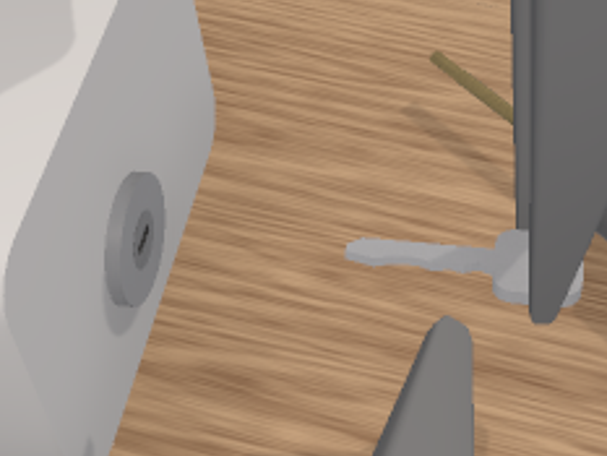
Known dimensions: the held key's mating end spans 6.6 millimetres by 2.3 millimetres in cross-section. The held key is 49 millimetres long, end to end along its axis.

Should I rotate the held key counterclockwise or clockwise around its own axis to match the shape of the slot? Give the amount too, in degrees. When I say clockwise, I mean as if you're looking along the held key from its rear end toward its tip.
Can't tell exactly from this view: probably between 1° counterclockwise and 39° counterclockwise. A closer look or another angle would help.

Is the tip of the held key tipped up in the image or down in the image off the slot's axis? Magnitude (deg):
0°

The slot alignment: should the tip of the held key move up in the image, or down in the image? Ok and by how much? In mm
1 mm down

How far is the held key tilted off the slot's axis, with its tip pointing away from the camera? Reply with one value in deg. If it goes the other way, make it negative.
-5

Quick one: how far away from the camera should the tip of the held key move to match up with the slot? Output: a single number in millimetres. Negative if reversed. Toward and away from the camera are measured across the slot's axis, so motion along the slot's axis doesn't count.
2

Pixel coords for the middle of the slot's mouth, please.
(143, 239)

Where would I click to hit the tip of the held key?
(345, 251)

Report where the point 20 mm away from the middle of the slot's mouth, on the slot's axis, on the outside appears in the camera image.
(238, 246)

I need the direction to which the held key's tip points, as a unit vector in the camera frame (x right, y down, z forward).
[-0.99, -0.09, -0.06]

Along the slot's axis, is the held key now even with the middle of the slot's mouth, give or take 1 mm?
no

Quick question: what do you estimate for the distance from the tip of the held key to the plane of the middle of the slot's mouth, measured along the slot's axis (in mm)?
43

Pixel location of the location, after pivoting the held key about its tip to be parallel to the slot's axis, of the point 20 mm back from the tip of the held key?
(442, 258)

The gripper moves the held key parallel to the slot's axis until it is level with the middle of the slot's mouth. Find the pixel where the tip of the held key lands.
(140, 235)
